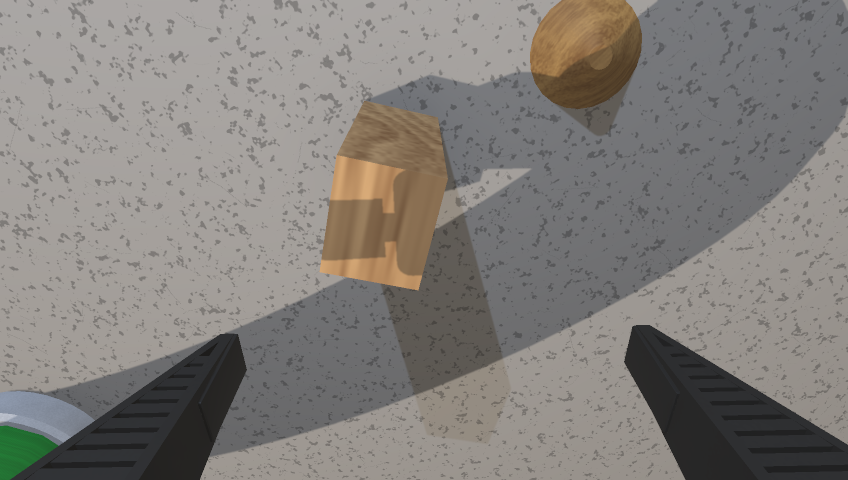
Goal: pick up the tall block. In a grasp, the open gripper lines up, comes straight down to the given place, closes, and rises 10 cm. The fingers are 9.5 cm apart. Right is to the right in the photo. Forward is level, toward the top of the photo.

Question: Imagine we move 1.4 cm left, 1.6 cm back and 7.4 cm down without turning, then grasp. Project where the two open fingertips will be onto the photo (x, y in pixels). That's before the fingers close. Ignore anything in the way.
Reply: (276, 259) and (511, 254)

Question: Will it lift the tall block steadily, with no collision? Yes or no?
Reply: No

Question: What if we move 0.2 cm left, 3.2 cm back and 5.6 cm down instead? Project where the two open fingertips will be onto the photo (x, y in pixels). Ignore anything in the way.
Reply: (300, 318) and (548, 313)

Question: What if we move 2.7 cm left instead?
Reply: (132, 352) and (518, 344)

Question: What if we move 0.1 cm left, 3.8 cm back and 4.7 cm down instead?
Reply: (300, 344) and (555, 339)

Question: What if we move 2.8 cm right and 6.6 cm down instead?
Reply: (378, 231) and (633, 226)

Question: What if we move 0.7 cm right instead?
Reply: (273, 351) and (657, 343)

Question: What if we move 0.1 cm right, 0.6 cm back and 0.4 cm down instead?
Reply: (256, 361) and (620, 353)
